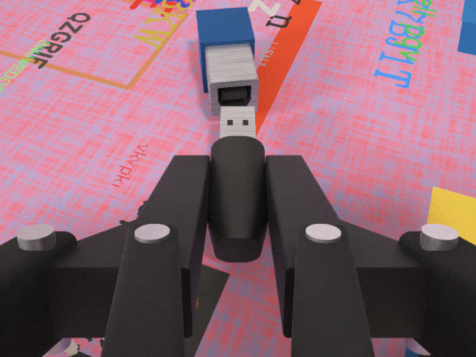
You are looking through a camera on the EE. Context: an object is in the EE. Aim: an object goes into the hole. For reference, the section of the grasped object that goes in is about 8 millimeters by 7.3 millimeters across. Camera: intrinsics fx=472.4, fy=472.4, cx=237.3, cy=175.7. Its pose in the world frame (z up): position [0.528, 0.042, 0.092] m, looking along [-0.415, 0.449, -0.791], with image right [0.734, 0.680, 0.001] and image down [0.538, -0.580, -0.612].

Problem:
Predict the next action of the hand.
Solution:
Tilt the object's rear end 7.0° right and 2.4° away from the camera, pivoting on its leading end. Then push it straight in.

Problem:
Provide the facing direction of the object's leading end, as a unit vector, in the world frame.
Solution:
[-0.68, 0.73, -0.03]
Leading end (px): [237, 116]
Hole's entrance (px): [234, 98]
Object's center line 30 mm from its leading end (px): [237, 219]
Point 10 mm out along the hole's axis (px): [239, 127]
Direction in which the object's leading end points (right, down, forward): [0.00, -0.78, 0.63]
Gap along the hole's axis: 6.4 mm
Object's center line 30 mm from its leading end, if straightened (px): [256, 220]
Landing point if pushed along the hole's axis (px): [234, 98]
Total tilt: 7.4°
